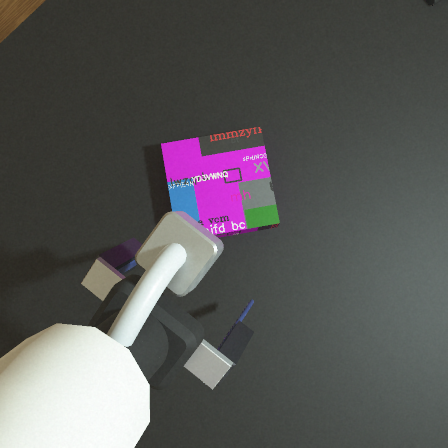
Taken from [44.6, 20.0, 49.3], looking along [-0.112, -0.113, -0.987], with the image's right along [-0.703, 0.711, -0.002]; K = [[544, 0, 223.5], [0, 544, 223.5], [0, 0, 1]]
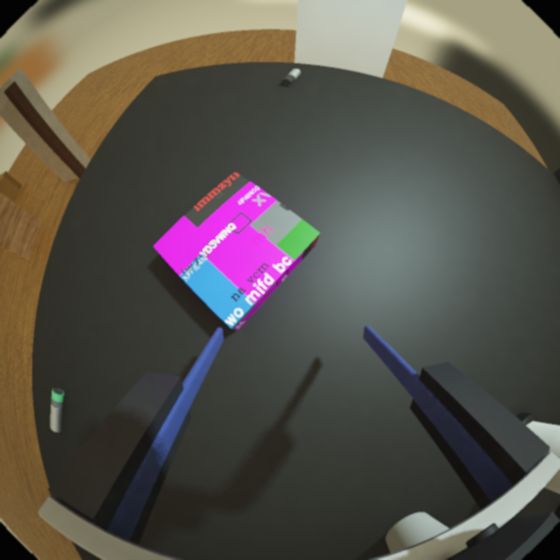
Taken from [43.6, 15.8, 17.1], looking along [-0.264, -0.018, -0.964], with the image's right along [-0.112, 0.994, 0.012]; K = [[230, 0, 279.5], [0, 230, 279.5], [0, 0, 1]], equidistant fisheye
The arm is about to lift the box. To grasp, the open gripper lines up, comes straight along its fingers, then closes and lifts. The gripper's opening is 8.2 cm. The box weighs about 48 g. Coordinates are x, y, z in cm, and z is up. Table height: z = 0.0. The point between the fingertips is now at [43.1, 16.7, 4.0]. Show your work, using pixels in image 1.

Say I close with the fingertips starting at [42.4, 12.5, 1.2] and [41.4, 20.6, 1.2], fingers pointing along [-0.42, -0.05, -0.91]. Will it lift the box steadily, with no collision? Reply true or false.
Open fingertips: [182, 234] and [255, 291]
Their height above the table: 1.2 cm
Way in: a finger hits the box at [176, 237].
Answer: false
